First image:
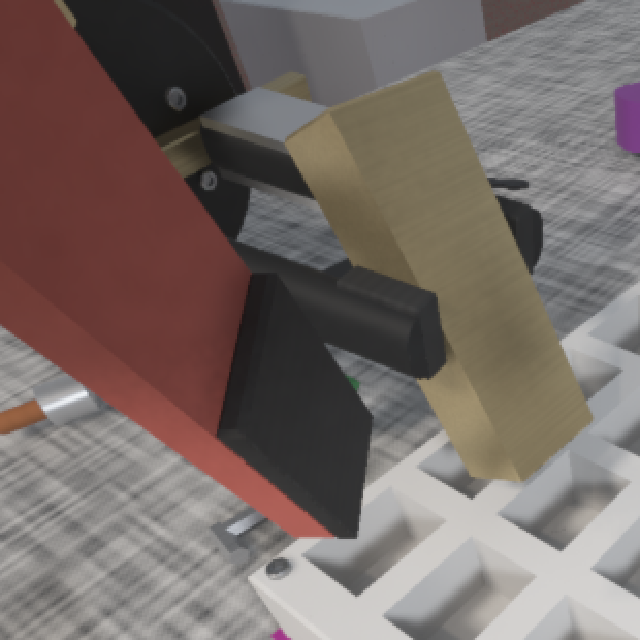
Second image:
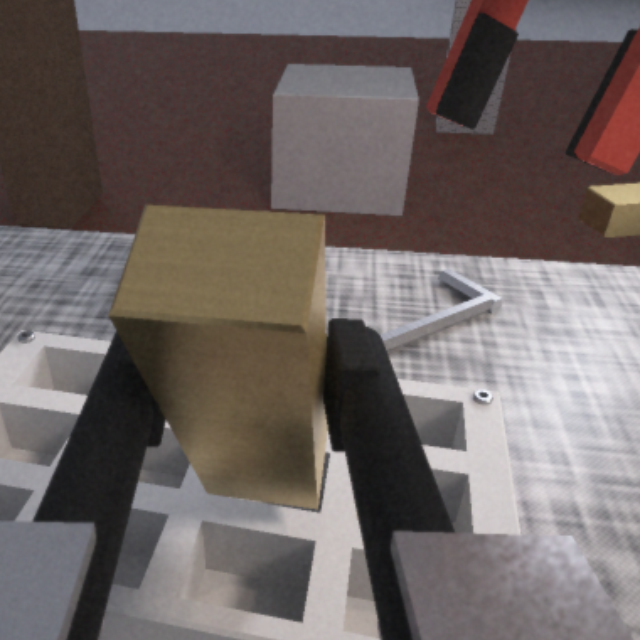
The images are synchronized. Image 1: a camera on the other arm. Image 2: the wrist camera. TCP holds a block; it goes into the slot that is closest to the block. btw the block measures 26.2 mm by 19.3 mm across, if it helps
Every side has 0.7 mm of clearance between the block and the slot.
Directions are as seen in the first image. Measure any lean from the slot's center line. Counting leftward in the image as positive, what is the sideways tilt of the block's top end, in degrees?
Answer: 16°
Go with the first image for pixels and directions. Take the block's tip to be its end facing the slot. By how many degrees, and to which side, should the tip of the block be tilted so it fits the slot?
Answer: 16° to the left
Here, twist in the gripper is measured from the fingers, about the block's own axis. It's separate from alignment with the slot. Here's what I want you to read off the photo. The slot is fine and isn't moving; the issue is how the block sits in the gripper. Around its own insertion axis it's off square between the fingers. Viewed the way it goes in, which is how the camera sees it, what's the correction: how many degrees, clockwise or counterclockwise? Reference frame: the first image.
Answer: 9 degrees counterclockwise
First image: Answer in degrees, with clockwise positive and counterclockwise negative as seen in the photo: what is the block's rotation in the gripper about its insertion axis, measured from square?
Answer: +9°
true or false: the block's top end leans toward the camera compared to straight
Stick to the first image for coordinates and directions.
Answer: false
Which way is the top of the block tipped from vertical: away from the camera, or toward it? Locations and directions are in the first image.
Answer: away
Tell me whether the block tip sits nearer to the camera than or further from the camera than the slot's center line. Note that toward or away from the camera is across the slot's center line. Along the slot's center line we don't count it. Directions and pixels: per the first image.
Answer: further
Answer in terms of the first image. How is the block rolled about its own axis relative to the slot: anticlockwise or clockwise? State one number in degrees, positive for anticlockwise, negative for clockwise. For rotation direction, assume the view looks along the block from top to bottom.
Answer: +1
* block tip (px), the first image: x=533, y=450
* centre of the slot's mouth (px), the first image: x=564, y=497
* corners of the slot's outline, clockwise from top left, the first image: x=495, y=514, x=568, y=449, x=632, y=481, x=561, y=552
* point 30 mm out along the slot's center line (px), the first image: x=551, y=402
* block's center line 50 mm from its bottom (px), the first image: x=433, y=250
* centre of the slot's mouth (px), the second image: x=273, y=472
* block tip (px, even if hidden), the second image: x=268, y=462
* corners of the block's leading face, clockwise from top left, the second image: x=225, y=422, x=324, y=434, x=315, y=506, x=211, y=492
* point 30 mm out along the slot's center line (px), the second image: x=275, y=383
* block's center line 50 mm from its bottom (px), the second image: x=244, y=363
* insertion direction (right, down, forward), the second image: [0.01, 0.82, 0.58]
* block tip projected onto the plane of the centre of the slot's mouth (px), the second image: x=268, y=496
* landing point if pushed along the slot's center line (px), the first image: x=539, y=485
